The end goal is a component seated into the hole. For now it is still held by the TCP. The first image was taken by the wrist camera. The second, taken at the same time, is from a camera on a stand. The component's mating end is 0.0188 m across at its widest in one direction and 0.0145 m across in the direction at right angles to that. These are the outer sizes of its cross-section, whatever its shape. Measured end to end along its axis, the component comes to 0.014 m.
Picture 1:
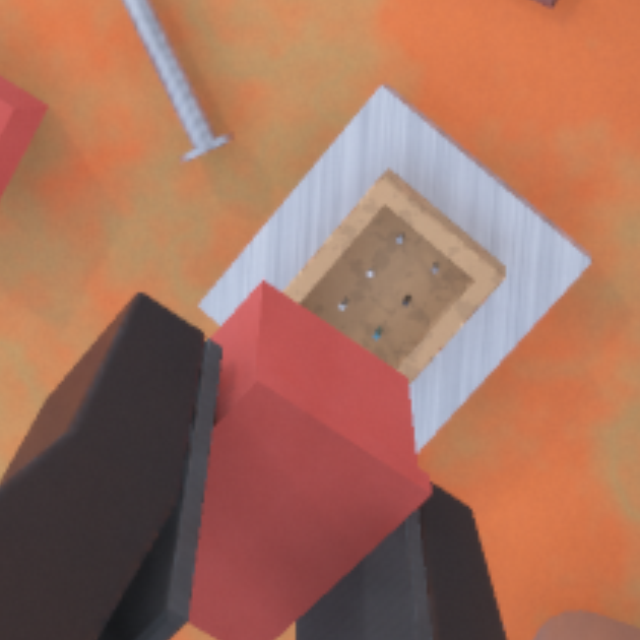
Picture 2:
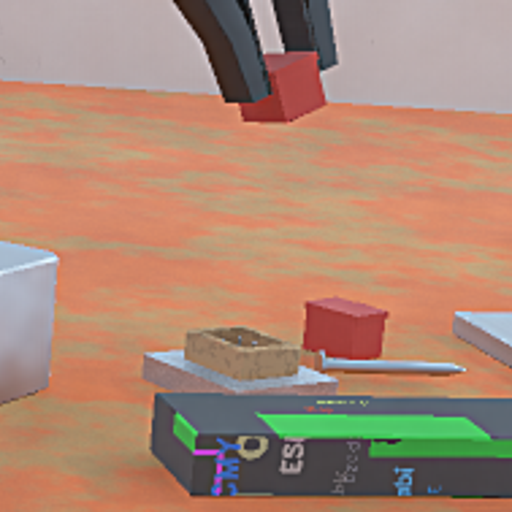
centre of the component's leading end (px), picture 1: [263, 404]
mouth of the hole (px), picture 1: [381, 297]
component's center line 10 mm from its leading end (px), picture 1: [258, 487]
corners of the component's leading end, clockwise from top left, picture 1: [263, 277], [407, 375], [264, 518], [124, 431]
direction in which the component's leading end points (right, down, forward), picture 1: [0.03, -0.42, 0.91]
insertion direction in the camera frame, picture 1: [0.20, -0.10, 0.98]
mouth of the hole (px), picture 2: [243, 337]
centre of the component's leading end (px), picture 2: [285, 113]
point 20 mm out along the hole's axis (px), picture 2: [251, 266]
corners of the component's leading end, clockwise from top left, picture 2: [243, 122], [283, 103], [327, 104], [287, 123]
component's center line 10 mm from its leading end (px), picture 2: [275, 77]
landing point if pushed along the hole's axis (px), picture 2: [261, 337]
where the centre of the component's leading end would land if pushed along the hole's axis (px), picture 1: [360, 262]

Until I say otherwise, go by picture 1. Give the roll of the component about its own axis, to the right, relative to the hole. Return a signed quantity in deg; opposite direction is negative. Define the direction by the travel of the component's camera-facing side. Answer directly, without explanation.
0

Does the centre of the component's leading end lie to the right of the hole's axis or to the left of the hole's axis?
left

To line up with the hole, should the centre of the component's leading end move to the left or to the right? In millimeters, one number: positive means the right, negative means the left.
3

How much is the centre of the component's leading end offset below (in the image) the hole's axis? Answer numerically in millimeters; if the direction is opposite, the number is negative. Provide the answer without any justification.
-5

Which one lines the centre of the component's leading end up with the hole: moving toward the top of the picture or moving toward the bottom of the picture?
down

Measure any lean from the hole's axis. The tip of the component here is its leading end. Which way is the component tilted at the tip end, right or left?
Left

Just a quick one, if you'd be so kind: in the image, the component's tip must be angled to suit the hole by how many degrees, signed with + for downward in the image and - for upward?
+19°

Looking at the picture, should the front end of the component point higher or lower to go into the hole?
lower

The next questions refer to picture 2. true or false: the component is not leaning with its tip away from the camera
false

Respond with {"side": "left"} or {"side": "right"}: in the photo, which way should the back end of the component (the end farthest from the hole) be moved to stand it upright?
{"side": "right"}

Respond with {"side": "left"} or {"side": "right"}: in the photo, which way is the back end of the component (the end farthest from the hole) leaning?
{"side": "left"}
